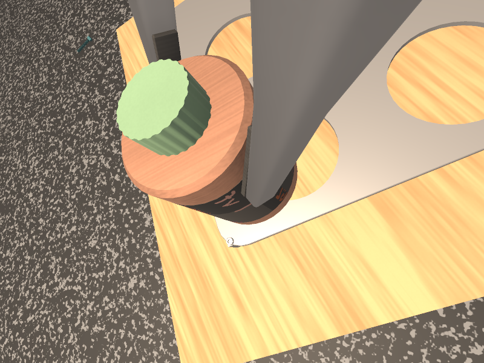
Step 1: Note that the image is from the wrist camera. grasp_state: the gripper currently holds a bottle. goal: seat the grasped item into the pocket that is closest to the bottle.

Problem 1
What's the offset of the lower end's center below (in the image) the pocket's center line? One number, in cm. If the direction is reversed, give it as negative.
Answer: 1.6

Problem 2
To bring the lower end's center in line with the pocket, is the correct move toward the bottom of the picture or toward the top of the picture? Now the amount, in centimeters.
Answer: up, 1.6 cm

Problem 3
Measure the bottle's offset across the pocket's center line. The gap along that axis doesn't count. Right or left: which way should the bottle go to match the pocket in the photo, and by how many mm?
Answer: Right, 18 mm

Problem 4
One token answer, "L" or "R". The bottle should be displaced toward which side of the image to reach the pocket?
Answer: R

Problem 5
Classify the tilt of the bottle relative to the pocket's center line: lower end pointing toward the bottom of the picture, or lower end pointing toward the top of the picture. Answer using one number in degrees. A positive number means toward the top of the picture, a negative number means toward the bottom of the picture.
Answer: -2

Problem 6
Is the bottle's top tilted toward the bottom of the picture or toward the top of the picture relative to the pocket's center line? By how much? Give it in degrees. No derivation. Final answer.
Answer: up, 2 deg

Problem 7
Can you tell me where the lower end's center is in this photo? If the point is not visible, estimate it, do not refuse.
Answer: (250,177)

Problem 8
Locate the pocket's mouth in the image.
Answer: (286,152)

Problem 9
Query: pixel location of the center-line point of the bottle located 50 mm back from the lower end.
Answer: (200,137)

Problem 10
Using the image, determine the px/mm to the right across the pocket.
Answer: 1.7

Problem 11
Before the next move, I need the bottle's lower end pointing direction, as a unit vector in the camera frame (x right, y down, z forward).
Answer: [0.40, 0.28, 0.87]

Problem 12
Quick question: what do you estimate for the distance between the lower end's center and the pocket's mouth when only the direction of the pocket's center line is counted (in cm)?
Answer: 1.2 cm

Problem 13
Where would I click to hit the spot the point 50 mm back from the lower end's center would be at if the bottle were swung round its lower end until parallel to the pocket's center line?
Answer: (202,141)

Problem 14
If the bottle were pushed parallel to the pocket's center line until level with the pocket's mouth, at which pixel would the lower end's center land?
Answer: (258,182)
